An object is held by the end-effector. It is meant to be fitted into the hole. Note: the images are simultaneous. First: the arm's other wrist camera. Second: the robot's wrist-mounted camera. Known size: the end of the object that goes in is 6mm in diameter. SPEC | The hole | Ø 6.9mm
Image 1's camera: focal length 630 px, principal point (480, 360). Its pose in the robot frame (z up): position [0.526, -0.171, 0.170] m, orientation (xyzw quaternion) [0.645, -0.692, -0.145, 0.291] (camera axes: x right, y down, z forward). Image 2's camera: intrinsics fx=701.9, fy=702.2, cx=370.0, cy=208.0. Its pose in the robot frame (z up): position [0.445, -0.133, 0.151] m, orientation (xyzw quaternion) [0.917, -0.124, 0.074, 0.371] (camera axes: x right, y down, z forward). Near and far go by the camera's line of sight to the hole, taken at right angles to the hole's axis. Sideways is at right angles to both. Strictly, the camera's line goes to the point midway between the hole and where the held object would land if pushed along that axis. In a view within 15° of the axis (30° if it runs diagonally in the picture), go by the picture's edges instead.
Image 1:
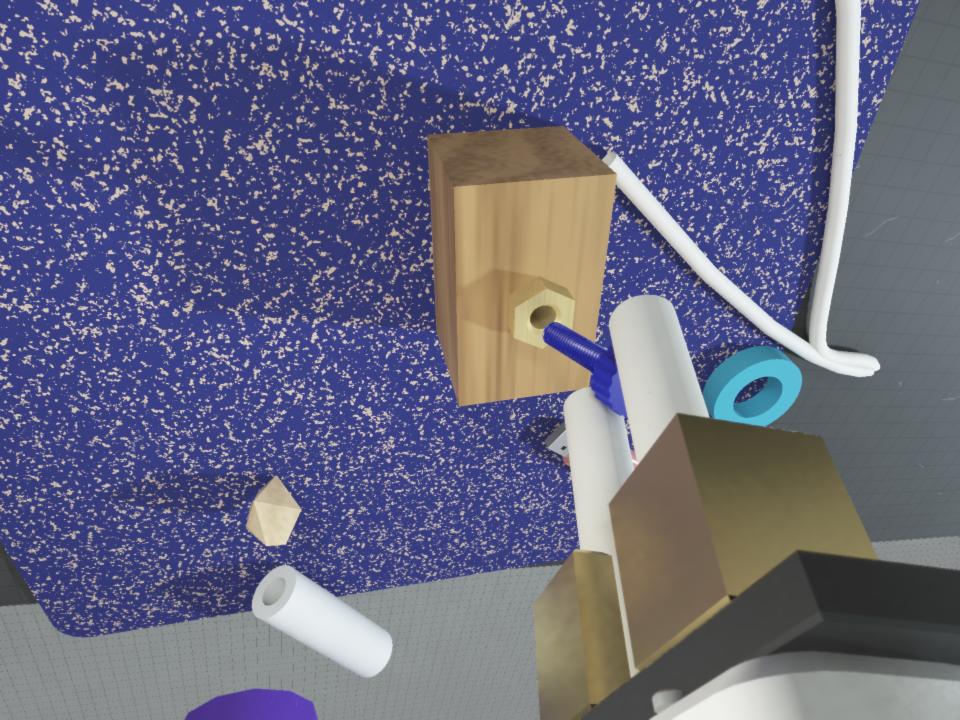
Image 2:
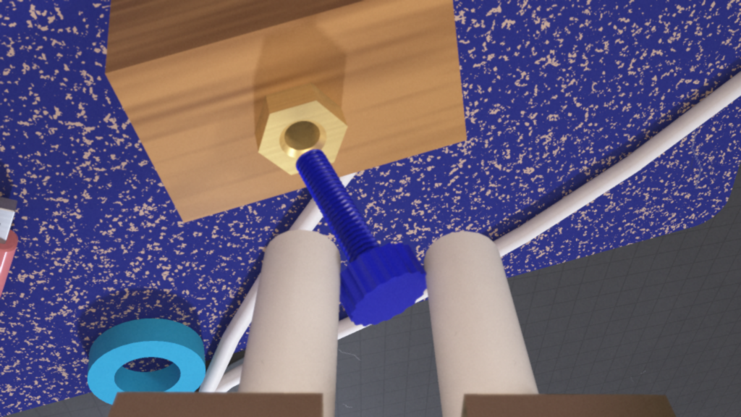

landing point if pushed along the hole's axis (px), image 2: (304, 139)
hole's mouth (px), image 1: (544, 319)
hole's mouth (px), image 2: (303, 139)
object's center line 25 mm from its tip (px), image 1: (617, 371)
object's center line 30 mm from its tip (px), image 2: (385, 290)
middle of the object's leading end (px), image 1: (552, 333)
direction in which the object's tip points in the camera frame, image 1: [-0.44, -0.35, 0.83]
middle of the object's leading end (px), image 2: (309, 159)
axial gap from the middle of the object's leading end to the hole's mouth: 6 mm
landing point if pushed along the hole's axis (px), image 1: (544, 319)

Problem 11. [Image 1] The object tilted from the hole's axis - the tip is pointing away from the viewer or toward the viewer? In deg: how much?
away, 4°

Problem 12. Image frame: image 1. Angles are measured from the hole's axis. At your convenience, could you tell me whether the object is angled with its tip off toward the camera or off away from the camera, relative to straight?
Away
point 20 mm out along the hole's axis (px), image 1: (571, 366)

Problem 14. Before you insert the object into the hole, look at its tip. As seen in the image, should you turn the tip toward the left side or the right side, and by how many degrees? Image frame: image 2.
The right side, 12 degrees

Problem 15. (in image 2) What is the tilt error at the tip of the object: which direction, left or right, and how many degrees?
Left, 12°
